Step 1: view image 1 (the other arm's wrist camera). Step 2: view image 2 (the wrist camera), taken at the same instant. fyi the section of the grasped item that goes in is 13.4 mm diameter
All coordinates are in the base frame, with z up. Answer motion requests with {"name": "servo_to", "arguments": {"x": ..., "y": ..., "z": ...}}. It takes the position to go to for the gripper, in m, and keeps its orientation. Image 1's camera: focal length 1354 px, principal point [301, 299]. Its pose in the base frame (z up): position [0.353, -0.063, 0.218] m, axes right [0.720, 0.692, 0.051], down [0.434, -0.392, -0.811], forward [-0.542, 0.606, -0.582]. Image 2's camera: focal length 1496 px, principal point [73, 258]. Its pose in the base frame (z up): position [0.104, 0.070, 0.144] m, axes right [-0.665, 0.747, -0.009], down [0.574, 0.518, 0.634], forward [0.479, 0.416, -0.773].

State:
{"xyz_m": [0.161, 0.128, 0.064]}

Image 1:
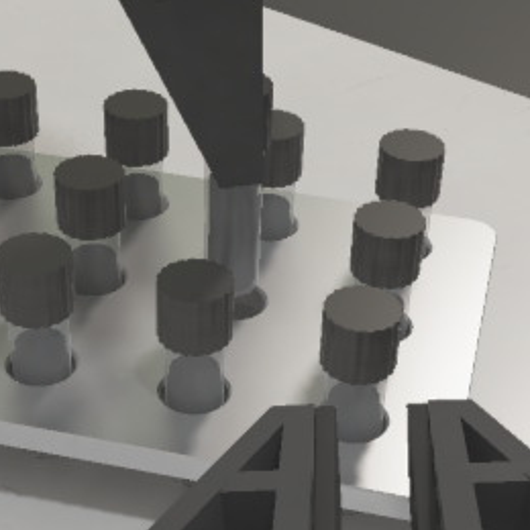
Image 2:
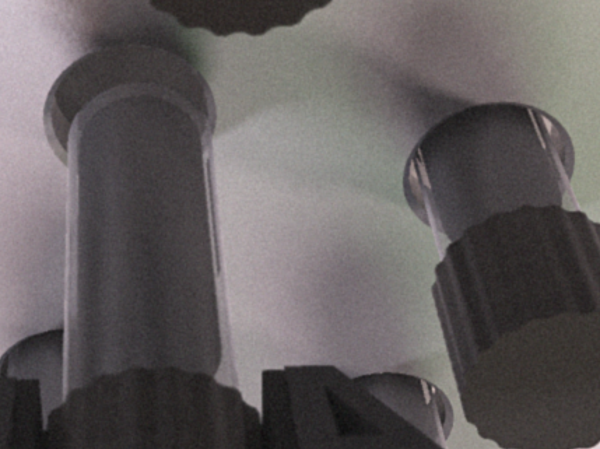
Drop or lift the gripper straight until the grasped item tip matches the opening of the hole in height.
{"name": "servo_to", "arguments": {"x": 0.161, "y": 0.128, "z": 0.060}}
